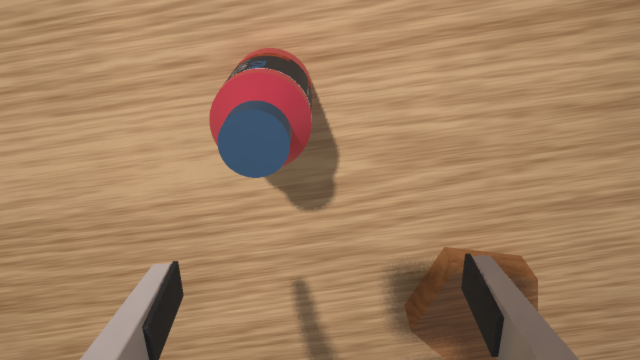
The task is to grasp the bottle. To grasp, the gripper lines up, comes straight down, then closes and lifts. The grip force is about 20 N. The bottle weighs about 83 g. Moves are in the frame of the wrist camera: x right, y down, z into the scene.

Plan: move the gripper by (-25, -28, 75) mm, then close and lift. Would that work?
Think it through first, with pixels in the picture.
Open fingertips: (172, 181) and (359, 177)
Their height above the table: 66 mm
Way in: clear.
The fingers overlap it by 1 mm from their tips.
They only catch its edge, so the first finger pushes it aside.
Answer: No.

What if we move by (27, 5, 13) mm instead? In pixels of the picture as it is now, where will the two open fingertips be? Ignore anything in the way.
(277, 286) and (535, 280)

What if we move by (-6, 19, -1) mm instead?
(158, 344) and (442, 337)

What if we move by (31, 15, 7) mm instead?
(285, 321) and (554, 315)
